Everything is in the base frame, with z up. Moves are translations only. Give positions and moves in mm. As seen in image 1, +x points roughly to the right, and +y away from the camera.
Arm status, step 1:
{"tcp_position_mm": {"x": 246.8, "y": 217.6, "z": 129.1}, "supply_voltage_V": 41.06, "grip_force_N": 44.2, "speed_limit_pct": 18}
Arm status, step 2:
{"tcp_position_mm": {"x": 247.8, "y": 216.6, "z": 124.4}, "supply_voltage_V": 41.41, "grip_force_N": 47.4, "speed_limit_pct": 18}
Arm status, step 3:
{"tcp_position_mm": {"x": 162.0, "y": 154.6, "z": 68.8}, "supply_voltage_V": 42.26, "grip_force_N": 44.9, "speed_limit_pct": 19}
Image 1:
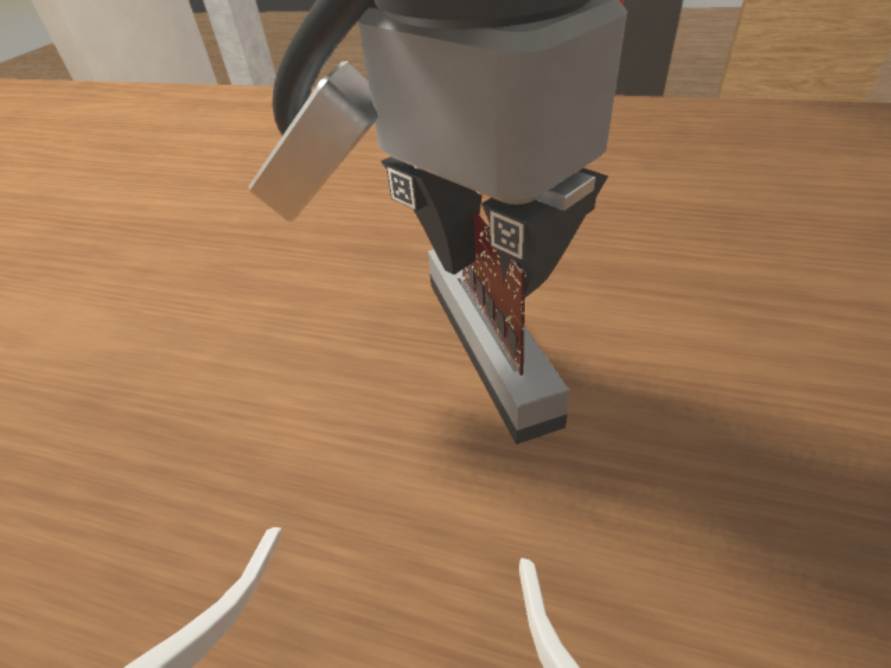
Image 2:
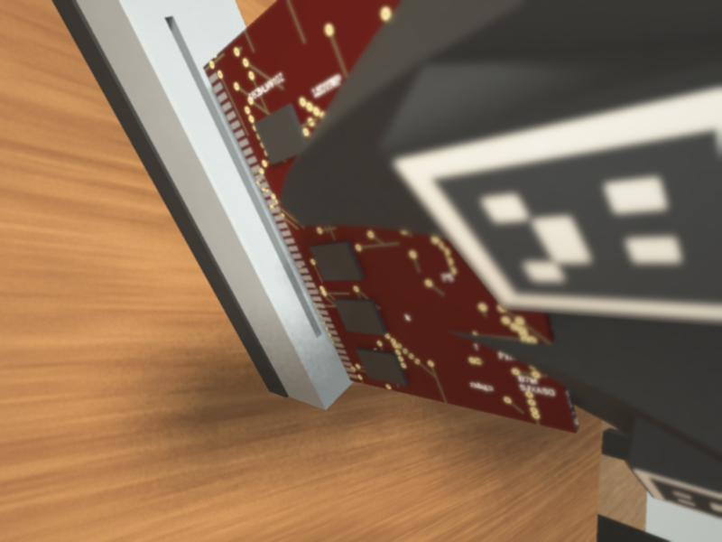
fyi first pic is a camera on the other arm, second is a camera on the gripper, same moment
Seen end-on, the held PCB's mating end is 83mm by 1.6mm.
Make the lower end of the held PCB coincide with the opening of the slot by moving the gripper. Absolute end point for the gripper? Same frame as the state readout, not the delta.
{"x": 159.0, "y": 166.0, "z": 61.1}
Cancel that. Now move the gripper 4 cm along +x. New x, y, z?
{"x": 202.0, "y": 154.6, "z": 68.8}
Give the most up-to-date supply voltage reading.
42.26 V
